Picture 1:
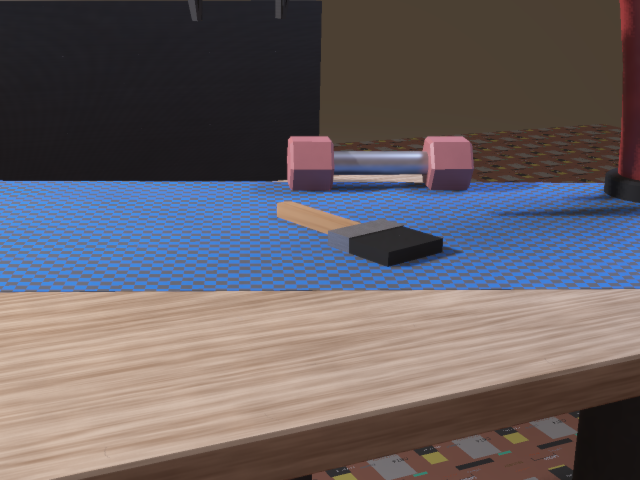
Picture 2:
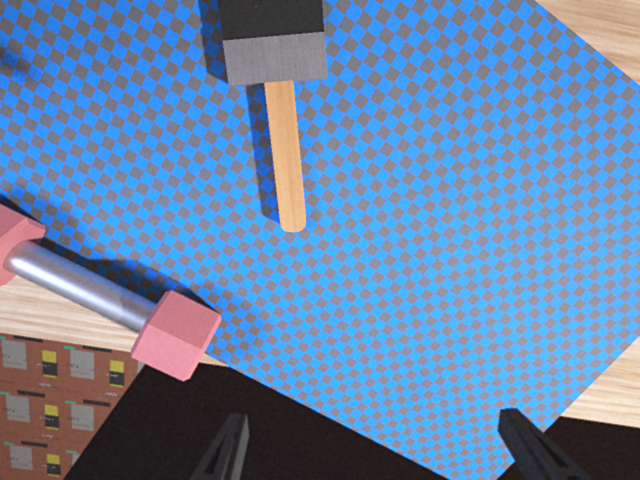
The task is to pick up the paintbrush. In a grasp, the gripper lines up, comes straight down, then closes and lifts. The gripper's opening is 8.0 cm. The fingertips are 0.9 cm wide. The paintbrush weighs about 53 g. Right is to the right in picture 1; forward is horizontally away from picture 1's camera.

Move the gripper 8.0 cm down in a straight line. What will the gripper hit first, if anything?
Nothing
